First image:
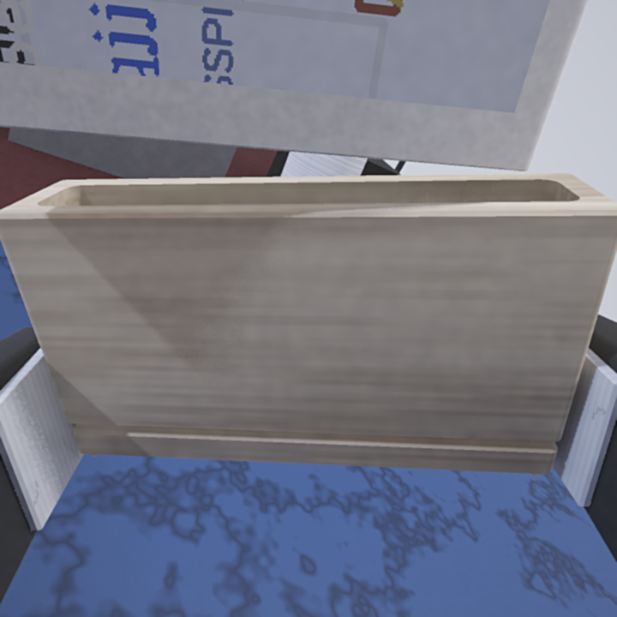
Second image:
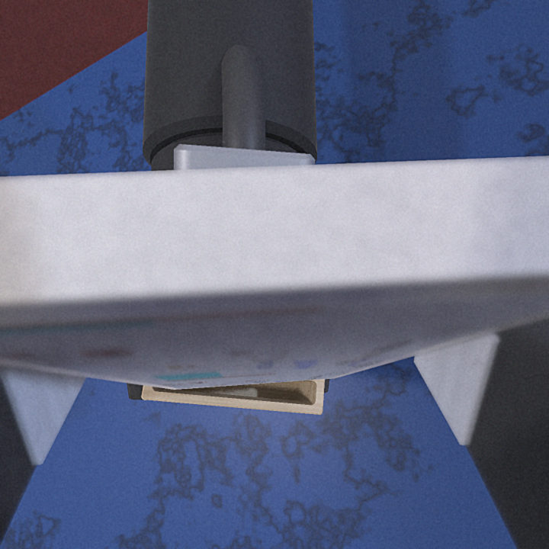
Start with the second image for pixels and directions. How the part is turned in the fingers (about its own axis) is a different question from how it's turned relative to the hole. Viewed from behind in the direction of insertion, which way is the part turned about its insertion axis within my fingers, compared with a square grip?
Anticlockwise
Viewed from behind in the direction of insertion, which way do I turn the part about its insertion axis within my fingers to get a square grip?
Clockwise
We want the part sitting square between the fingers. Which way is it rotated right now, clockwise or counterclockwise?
Right now it's rotated counterclockwise, by 2°.
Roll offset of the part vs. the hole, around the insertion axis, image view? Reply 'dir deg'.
ccw 9
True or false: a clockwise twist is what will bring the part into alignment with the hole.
True
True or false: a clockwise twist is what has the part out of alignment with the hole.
False
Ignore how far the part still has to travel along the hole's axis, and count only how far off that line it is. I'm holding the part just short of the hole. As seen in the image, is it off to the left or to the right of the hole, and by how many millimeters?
To the right, 5.1 mm
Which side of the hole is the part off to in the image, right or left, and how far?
Right, 5.1 mm
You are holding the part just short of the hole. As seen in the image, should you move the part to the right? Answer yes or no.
No
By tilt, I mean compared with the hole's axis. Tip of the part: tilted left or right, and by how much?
Right by 8°
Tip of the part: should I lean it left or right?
Left.
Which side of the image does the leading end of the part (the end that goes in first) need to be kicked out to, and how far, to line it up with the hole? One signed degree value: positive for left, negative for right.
8°
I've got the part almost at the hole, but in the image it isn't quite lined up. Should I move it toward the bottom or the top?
bottom
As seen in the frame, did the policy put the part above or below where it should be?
Above
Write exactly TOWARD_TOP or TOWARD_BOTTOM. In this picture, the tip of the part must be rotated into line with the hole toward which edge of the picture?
TOWARD_TOP
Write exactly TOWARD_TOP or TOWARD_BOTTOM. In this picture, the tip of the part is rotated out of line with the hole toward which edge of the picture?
TOWARD_BOTTOM
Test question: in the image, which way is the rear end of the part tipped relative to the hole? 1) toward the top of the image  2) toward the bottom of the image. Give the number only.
1
